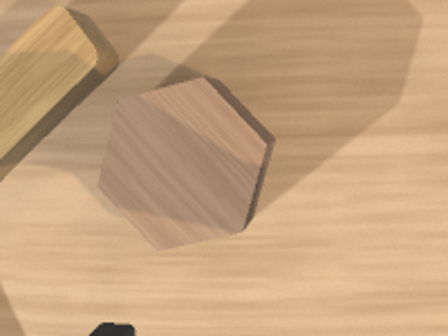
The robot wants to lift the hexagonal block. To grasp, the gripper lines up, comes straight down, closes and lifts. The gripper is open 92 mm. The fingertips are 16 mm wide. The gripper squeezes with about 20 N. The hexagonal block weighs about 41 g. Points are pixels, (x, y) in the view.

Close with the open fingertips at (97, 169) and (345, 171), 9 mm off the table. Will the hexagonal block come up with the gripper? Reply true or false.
true
